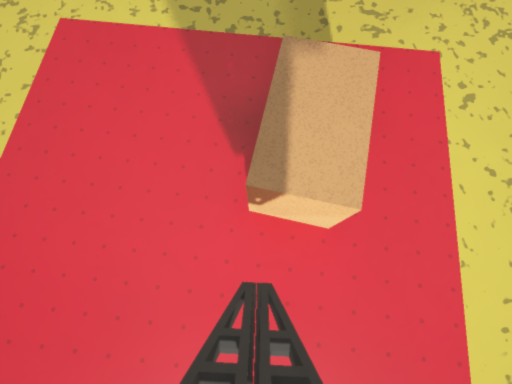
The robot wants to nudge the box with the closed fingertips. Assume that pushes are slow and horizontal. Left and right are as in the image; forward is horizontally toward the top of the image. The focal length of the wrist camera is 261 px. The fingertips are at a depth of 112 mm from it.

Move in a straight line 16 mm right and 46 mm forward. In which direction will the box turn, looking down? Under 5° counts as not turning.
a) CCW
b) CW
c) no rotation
c

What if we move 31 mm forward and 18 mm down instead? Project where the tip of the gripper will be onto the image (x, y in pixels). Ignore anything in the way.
[256, 222]

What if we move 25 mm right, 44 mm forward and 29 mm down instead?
[300, 203]

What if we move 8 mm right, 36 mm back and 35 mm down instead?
[273, 355]

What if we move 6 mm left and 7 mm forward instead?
[244, 269]

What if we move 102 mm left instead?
[20, 286]

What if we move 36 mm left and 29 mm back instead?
[165, 364]
